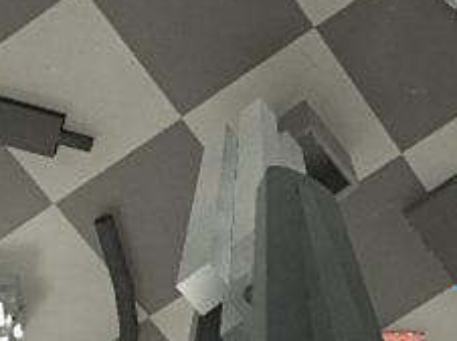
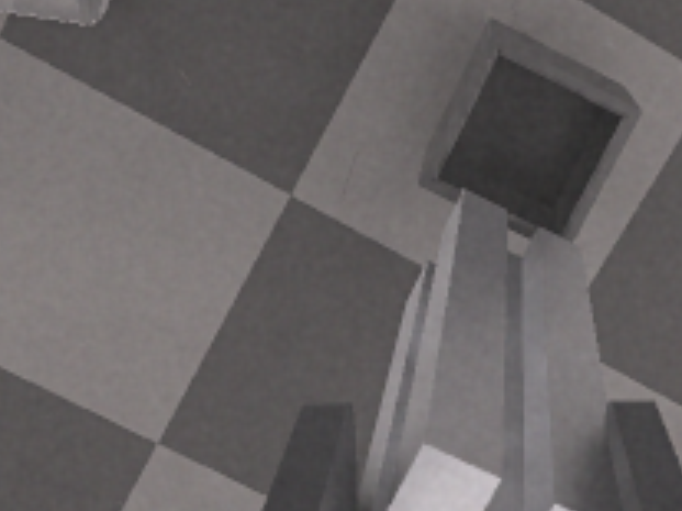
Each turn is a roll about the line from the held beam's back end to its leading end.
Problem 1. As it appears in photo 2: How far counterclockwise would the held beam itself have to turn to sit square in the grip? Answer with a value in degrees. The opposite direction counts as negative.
+27.0
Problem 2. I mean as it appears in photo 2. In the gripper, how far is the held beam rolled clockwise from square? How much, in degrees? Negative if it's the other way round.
+27.0
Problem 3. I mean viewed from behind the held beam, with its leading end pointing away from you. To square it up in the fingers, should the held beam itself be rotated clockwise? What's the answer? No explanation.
No
